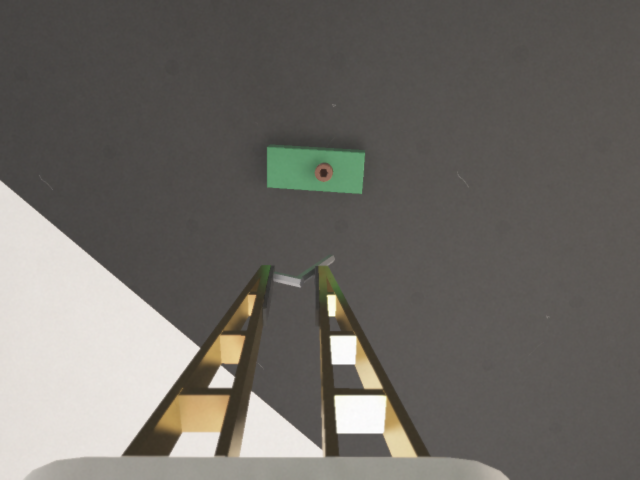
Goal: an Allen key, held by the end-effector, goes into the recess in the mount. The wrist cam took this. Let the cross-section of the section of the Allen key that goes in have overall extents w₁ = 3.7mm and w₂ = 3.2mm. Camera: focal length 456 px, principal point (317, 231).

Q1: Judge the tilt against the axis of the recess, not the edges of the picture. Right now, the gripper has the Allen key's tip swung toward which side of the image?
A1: Right
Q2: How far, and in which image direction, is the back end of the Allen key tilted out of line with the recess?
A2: 20° to the left
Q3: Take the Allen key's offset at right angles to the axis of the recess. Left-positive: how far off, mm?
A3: -16 mm
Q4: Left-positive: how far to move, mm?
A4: 16 mm
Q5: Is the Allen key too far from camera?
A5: Yes
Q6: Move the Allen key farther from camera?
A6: No
